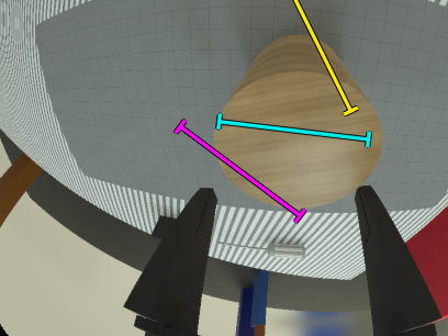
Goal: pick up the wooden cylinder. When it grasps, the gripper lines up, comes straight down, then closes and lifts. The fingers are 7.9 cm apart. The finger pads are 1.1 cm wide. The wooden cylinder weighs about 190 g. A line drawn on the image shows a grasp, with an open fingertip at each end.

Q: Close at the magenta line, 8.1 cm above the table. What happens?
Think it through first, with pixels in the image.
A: Open fingertips: (180, 126) and (300, 215)
Way in: clear.
The fingers overlap it by 0.6 cm from their tips.
They meet a corner or a slope.
That's too steep for friction to hold.
Answer: It slips out as the fingers close.
